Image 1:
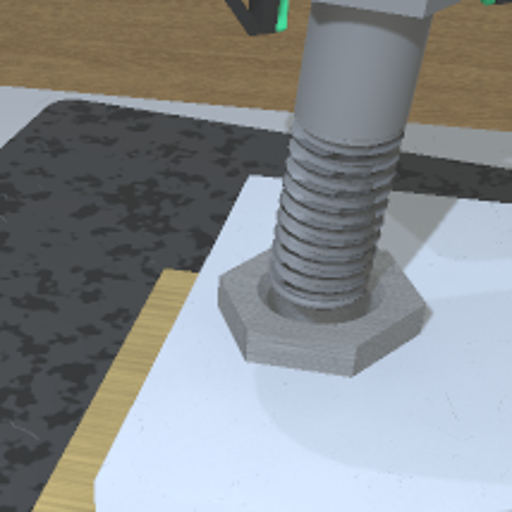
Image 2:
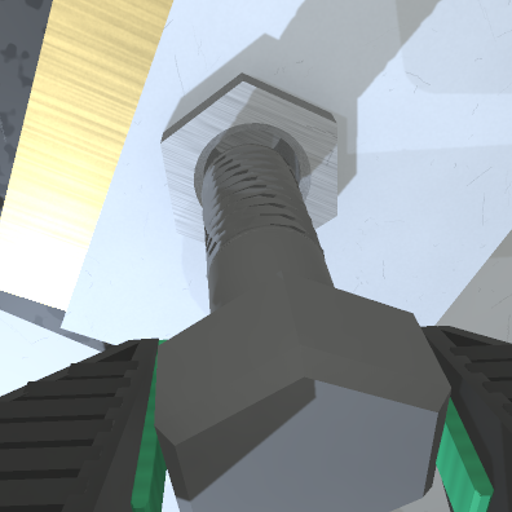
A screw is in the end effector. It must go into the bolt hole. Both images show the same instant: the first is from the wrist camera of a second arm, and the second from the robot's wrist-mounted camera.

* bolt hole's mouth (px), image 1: (320, 289)
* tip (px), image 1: (317, 281)
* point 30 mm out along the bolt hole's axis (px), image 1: (340, 131)
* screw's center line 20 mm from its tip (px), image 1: (336, 182)
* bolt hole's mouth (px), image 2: (252, 181)
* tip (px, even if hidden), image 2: (248, 186)
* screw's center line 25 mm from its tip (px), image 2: (262, 253)
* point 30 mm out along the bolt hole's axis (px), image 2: (261, 253)
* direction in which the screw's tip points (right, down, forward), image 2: [-0.07, -0.60, 0.80]
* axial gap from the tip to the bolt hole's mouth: 0.2 cm
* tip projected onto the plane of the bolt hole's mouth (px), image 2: (247, 182)
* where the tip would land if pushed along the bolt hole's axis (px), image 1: (315, 290)

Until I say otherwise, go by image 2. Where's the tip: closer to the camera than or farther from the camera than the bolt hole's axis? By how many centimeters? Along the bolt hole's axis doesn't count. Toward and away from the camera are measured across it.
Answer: 0.0 cm

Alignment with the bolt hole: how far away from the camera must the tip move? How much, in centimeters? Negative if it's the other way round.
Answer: 0.0

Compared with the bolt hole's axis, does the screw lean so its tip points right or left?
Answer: left

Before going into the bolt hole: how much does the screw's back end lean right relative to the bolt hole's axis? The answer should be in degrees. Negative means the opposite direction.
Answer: 3

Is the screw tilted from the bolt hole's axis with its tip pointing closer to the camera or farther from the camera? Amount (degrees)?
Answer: 4° closer

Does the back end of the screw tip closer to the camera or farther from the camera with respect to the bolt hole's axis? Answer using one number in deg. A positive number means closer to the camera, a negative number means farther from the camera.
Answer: -4

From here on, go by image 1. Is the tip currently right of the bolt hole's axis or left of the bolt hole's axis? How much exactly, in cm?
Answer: 0.1 cm left

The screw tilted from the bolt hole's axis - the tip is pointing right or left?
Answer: left

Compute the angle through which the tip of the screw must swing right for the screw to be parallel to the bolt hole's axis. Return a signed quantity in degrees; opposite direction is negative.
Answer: 4
